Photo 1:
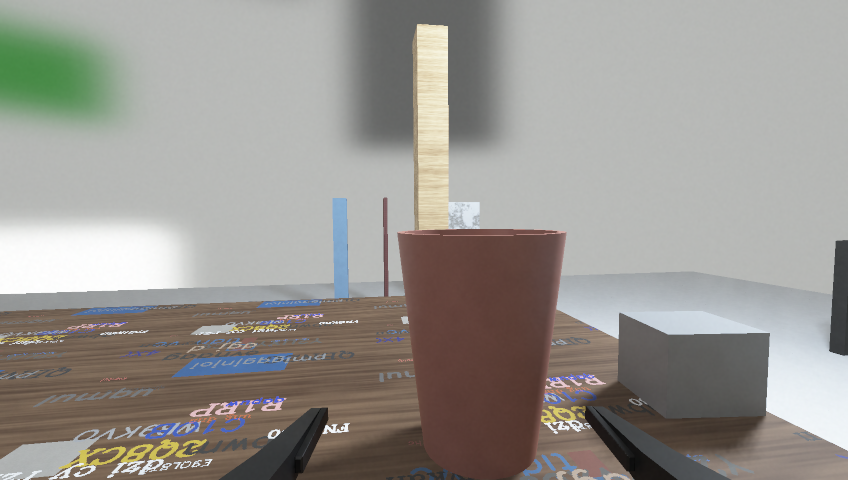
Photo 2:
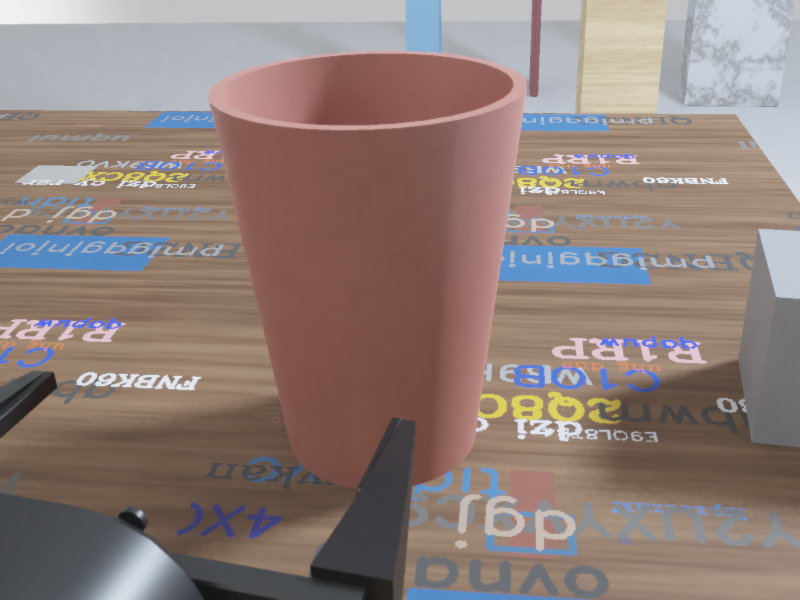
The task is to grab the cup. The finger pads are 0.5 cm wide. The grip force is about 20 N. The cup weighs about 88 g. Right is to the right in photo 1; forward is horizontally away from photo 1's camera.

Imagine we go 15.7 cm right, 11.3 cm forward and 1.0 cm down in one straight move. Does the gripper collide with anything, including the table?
Yes.
